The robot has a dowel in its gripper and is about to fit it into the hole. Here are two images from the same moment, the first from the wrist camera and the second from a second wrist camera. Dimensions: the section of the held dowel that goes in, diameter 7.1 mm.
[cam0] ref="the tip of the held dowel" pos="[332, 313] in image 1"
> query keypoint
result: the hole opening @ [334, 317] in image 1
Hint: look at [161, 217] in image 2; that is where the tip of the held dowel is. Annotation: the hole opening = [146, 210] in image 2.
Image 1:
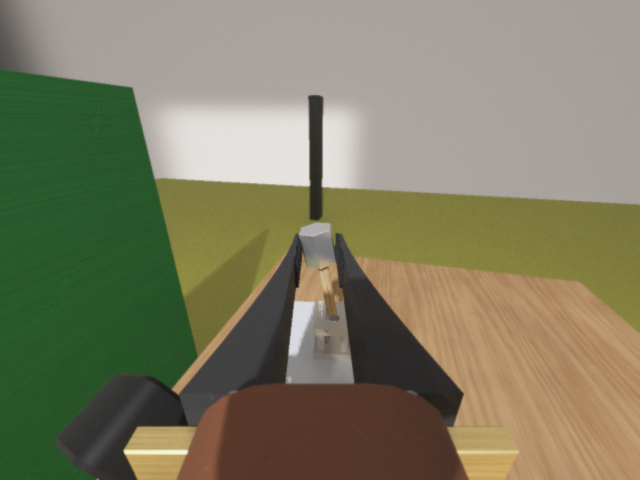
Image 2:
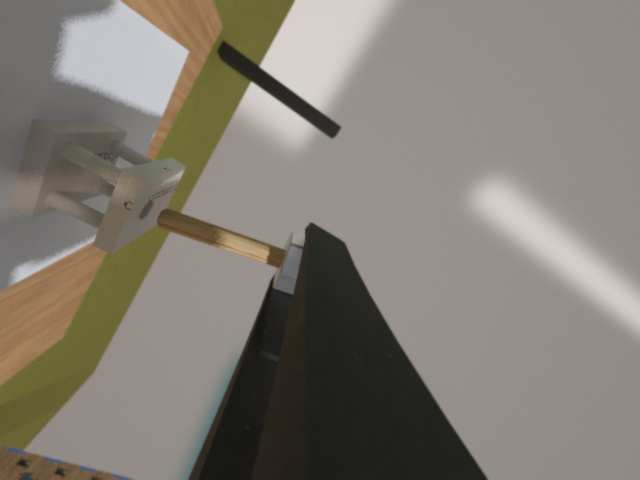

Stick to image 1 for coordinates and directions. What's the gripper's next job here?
Tilt the dowel's tail end 11° to the right, pivoting on its tip. Shift the dowel 1.5 mm to the right and 2.6 mm further from the camera. Then slide it straight in.
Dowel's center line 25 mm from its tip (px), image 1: [326, 284]
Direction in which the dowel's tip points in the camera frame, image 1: [0.19, 0.90, 0.41]
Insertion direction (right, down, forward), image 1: [0.00, 0.91, 0.41]
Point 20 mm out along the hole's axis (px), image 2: [201, 238]
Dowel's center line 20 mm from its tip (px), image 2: [219, 237]
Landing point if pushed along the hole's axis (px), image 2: [144, 208]
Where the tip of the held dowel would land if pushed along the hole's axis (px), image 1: [332, 320]

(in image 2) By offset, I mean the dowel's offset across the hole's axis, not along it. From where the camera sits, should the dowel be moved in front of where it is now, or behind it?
behind

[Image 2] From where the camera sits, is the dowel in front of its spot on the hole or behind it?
in front
